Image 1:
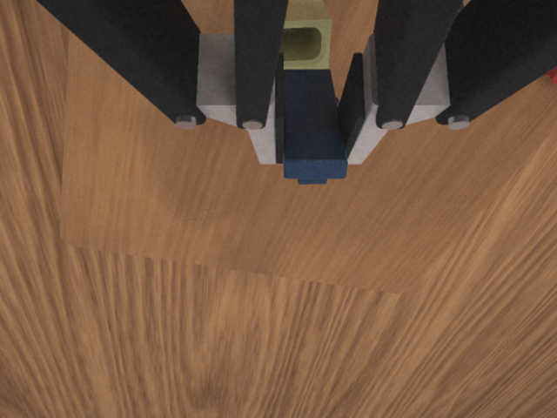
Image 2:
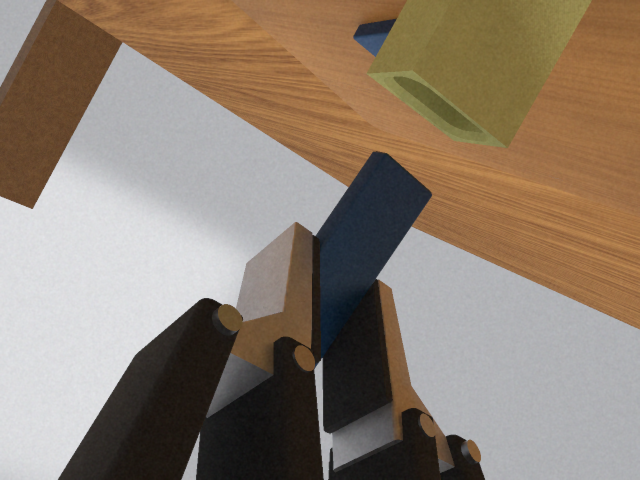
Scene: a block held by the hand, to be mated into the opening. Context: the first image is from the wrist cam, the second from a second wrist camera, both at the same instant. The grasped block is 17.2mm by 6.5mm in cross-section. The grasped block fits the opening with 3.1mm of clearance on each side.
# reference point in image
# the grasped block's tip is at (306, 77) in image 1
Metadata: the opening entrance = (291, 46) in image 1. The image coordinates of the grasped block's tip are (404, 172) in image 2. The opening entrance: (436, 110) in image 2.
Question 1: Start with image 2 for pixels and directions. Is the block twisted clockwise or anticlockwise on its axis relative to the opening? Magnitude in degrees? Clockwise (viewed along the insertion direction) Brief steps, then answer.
Across its tip, its midline runs from (381, 152) to (425, 190)
Matched to the opening, that would run from (381, 152) to (425, 190)
So it's rolled about 0°
Final answer: 0 degrees
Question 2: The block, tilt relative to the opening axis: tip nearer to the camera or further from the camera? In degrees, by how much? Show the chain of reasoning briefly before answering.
If it were straight, the block would be seen about 81° from end-on
It's seen about 77° from end-on
Its back end leans 81 - 77 = 4° nearer to the camera, so its tip points further from the camera
Final answer: 4 degrees further
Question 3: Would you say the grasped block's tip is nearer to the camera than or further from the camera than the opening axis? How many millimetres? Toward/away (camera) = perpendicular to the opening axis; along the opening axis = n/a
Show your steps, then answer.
Image 2: tip at (404, 172), opening at (436, 110)
Image 1: tip at (306, 77), opening at (291, 46)
Let g be the gap along the axis, d the offset away from image 2's camera, and s the offset to the right in image 2
s ≈ 0.6 mm
In image 2 it looks 15.5 mm out along the axis: 0.96 g + 0.28 d = 15.5
In image 1 it looks 11.5 mm out along the axis: 0.41 g + 0.88 d - 0.23 s = 11.5
Solving: g = 14.2 mm, d = 6.6 mm
Final answer: 6.6 mm further
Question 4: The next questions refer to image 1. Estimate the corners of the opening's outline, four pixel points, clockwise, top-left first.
(259, 30), (323, 28), (320, 61), (260, 64)
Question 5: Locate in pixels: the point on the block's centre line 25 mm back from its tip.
(310, 113)
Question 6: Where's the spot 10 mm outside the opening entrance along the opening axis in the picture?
(294, 58)
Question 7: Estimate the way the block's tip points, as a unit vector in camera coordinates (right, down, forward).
[0.00, -0.68, 0.73]
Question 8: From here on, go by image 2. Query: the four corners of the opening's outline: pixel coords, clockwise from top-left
(383, 81), (415, 80), (488, 139), (453, 135)
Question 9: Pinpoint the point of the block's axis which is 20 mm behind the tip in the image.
(356, 242)
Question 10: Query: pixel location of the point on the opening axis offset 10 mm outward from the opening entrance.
(413, 150)
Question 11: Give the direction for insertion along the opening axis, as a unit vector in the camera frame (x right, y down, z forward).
[0.49, -0.87, -0.03]
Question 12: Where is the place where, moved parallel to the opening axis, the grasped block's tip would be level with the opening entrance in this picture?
(434, 118)
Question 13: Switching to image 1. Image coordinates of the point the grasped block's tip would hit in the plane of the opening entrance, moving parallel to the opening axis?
(301, 59)
